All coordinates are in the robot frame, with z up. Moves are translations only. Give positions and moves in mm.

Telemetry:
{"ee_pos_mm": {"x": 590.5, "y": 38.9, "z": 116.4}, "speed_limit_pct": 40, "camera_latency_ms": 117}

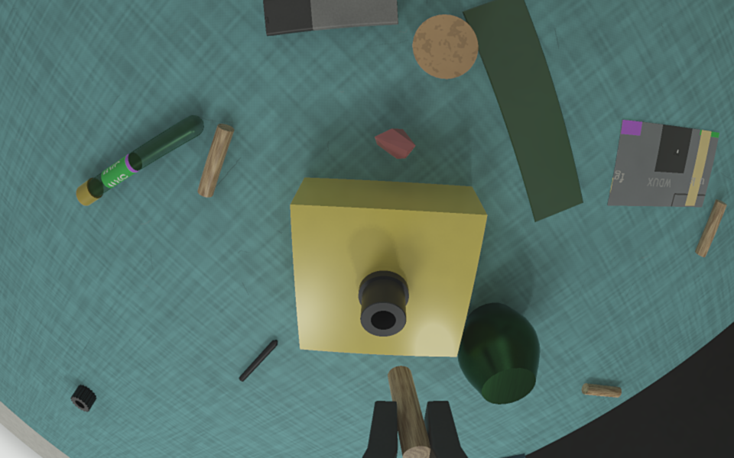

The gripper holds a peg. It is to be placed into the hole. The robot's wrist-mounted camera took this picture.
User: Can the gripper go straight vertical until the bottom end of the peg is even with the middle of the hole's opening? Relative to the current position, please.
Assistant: {"x": 0.0, "y": 0.0, "z": -34.0}

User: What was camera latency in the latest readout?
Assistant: 117 ms

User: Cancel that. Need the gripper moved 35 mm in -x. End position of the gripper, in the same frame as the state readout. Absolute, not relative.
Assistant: {"x": 555.5, "y": 38.9, "z": 116.4}
